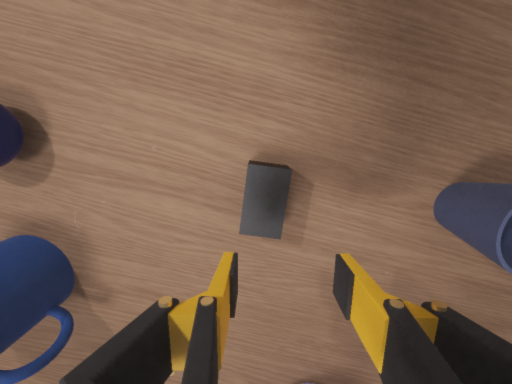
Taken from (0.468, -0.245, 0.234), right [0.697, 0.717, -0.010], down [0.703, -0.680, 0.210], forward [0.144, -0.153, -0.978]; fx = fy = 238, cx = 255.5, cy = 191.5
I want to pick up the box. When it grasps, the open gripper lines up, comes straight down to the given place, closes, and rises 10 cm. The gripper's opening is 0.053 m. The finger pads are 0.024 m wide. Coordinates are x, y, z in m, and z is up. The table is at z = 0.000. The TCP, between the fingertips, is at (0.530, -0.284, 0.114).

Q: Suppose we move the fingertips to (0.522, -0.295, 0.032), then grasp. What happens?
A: It's held firmly, and lifts cleanly.

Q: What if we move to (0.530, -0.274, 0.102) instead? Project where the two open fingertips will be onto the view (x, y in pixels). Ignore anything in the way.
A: (251, 251) and (340, 252)

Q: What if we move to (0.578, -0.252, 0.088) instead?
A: (325, 268) and (404, 269)

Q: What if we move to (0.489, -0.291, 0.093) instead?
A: (187, 218) and (272, 219)

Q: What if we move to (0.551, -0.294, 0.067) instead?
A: (253, 264) and (322, 265)
